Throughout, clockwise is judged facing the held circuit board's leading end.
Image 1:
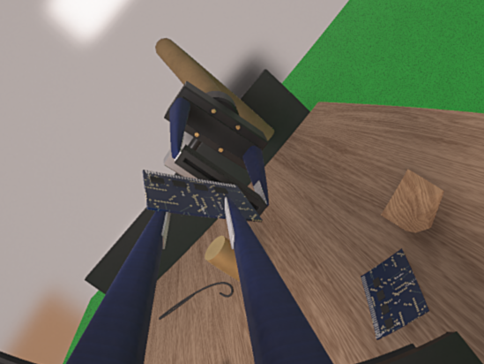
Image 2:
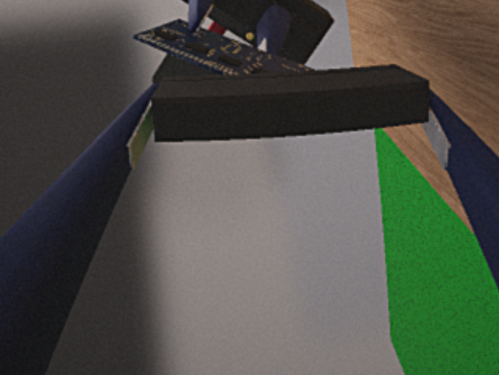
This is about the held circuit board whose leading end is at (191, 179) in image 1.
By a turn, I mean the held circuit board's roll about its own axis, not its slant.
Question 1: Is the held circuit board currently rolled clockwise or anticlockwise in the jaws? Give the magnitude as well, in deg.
17 degrees anticlockwise
